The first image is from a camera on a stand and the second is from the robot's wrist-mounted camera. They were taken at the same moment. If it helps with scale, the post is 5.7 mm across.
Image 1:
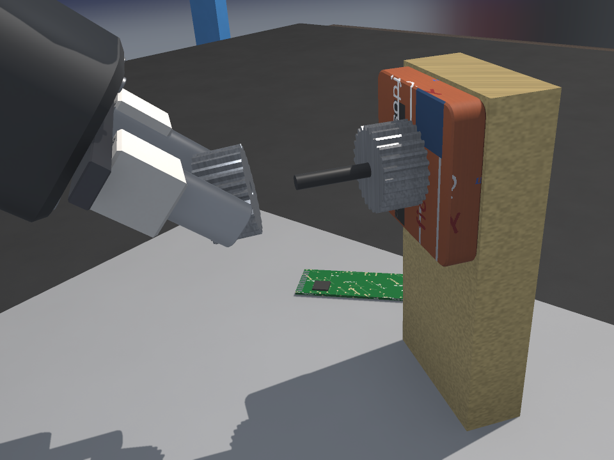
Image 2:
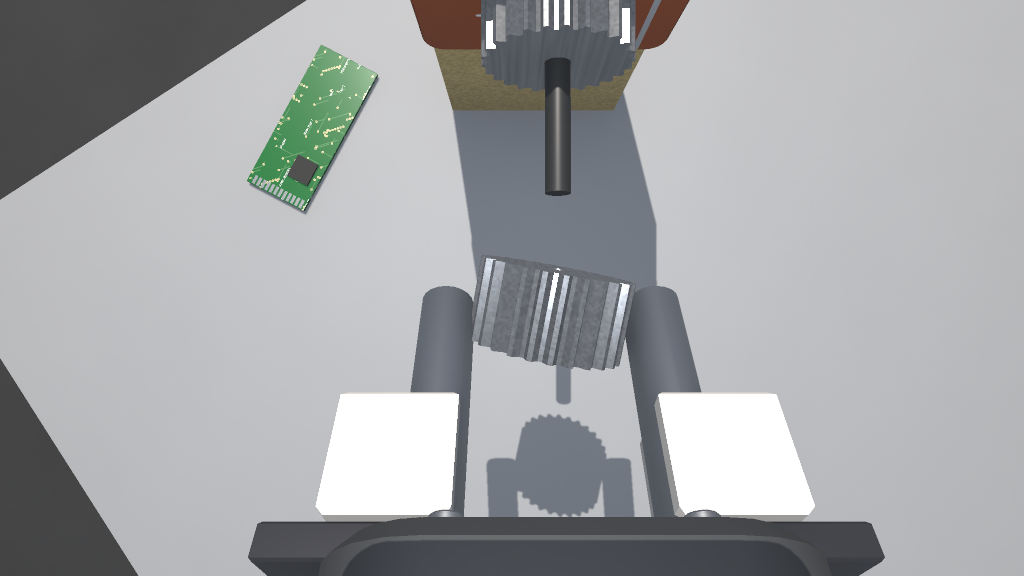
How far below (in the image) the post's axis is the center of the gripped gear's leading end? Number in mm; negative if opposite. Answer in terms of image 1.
-0.5
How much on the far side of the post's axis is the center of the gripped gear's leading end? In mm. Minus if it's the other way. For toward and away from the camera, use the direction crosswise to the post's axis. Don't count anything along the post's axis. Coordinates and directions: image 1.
-0.2
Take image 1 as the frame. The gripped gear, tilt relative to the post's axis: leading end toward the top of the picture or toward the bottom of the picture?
Up
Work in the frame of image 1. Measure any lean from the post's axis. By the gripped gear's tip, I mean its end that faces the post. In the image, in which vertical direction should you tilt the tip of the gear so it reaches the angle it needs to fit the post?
Down
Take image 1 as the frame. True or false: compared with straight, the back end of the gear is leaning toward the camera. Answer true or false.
false
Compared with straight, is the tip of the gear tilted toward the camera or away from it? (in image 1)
The tip is tilted 13° toward the camera.
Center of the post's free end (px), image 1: (295, 182)
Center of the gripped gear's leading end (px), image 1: (251, 189)
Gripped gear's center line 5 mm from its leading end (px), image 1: (238, 192)
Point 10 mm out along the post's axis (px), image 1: (269, 187)
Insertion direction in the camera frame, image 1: [0.96, -0.19, 0.21]
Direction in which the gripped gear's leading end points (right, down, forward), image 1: [0.97, -0.22, -0.01]
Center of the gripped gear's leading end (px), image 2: (558, 269)
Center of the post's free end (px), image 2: (558, 193)
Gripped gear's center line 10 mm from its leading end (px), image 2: (549, 314)
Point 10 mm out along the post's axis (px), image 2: (558, 239)
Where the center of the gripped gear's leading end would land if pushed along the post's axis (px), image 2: (558, 192)
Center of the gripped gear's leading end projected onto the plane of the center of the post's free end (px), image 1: (295, 181)
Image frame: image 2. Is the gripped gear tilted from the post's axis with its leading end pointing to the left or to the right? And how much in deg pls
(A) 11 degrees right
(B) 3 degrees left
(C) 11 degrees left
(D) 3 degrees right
A
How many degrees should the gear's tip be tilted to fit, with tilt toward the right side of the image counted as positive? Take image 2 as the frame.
-11°
